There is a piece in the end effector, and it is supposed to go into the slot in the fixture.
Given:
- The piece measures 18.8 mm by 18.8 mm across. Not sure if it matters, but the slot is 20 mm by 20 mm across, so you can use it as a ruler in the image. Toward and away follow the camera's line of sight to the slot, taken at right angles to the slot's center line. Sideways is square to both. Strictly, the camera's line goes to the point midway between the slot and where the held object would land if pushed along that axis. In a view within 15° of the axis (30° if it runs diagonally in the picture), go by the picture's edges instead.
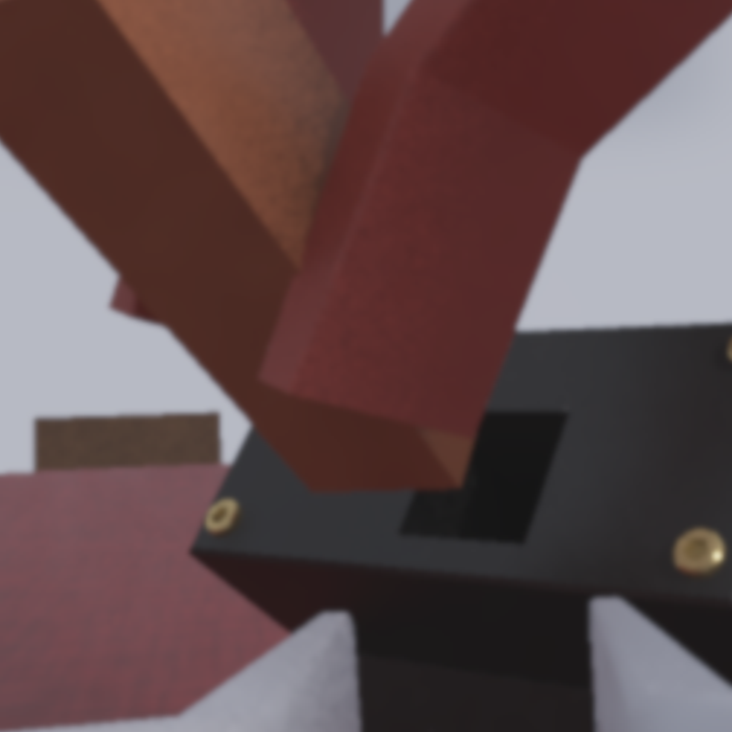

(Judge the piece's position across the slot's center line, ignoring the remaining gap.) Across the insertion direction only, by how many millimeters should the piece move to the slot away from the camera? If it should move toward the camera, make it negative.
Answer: +9.9 mm

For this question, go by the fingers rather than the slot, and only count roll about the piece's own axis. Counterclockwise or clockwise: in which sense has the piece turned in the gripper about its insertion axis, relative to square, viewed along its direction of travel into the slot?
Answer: Counterclockwise

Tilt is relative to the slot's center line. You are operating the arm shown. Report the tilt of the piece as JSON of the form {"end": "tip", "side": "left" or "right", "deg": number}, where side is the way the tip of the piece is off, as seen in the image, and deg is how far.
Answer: {"end": "tip", "side": "left", "deg": 4}

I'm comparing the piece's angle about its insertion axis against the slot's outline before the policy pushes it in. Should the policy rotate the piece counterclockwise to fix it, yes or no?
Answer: No.

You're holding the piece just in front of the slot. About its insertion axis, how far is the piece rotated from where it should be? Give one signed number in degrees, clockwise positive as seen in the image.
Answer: -7°

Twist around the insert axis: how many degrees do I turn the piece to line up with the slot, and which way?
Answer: 7°, clockwise
